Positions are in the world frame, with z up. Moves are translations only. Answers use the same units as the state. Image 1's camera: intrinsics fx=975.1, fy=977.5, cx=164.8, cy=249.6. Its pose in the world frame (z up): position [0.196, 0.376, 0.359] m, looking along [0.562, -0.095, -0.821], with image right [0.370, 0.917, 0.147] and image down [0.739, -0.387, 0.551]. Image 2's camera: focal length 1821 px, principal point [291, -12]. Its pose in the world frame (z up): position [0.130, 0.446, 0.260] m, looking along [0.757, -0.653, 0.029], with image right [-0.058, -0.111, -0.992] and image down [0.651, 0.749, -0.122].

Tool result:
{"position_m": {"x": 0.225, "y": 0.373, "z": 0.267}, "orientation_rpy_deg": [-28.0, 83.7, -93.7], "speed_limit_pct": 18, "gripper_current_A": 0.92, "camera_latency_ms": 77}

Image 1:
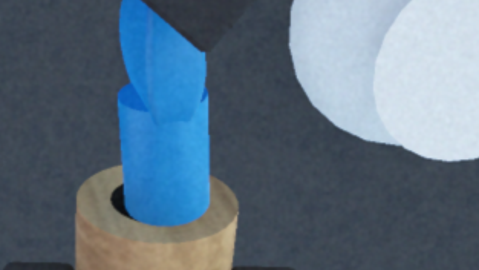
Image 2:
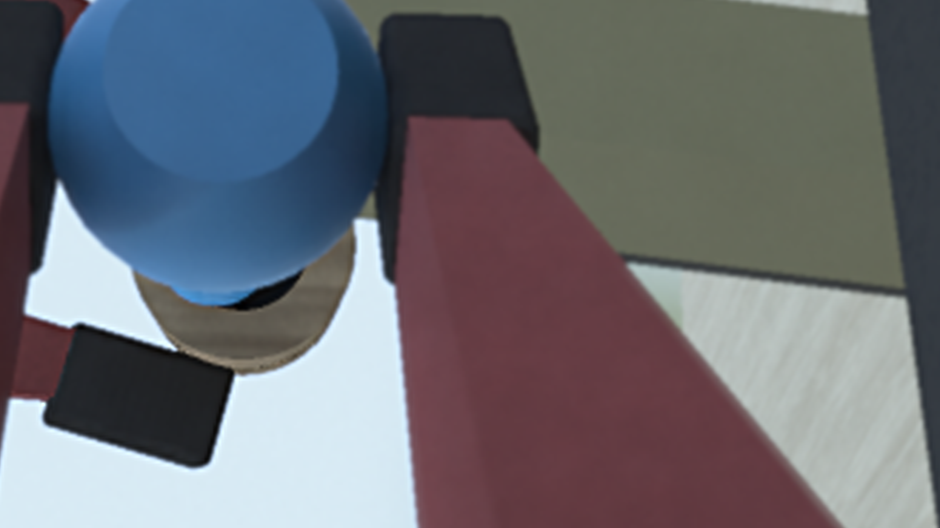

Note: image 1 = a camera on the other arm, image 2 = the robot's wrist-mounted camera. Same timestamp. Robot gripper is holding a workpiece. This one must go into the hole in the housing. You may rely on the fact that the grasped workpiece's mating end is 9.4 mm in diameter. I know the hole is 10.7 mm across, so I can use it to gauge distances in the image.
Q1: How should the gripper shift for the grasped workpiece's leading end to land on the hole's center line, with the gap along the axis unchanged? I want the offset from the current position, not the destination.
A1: {"x": 0.000, "y": -0.001, "z": -0.002}
